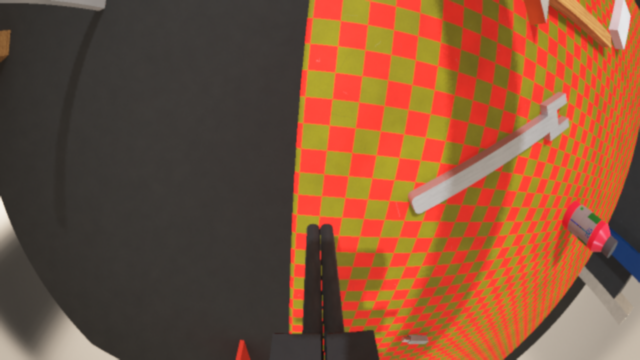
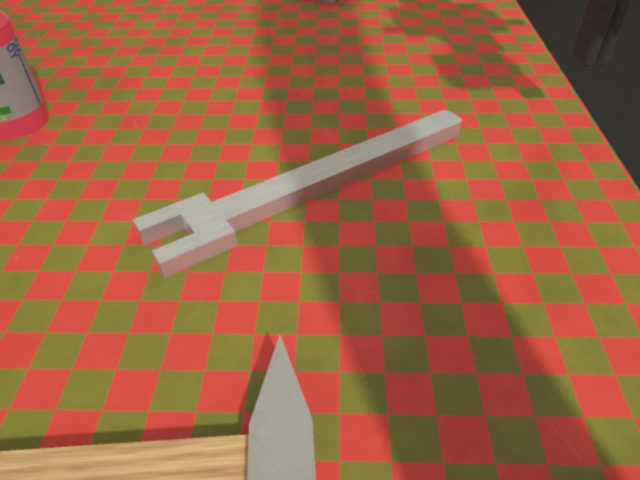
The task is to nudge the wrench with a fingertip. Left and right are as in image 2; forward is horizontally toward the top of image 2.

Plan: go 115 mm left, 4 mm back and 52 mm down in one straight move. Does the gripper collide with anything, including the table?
Yes
